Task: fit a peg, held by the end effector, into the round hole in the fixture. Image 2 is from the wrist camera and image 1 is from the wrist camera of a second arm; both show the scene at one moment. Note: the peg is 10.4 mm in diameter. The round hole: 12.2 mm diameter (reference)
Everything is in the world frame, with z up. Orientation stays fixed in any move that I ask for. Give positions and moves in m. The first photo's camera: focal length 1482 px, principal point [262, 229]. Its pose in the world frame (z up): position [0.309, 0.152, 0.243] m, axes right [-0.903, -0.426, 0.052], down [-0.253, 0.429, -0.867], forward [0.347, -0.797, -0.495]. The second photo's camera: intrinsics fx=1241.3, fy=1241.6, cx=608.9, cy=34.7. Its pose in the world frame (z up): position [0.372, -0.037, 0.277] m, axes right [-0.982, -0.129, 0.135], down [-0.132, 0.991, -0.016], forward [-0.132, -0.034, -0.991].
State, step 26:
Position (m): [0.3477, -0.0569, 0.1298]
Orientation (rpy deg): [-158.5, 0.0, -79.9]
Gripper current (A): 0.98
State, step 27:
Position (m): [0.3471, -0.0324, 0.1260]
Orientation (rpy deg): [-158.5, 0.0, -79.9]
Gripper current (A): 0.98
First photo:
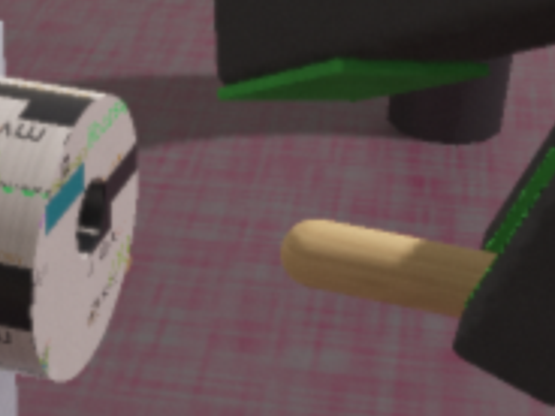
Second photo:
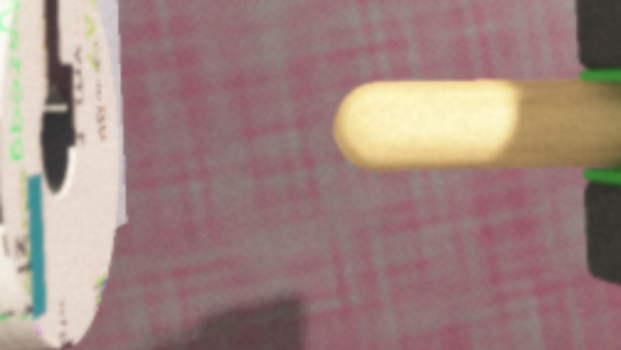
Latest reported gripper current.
0.98 A
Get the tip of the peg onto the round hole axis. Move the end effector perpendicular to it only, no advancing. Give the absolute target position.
[0.3471, -0.0324, 0.1251]
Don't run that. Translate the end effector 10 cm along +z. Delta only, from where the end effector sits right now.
[0.0000, 0.0000, 0.1000]
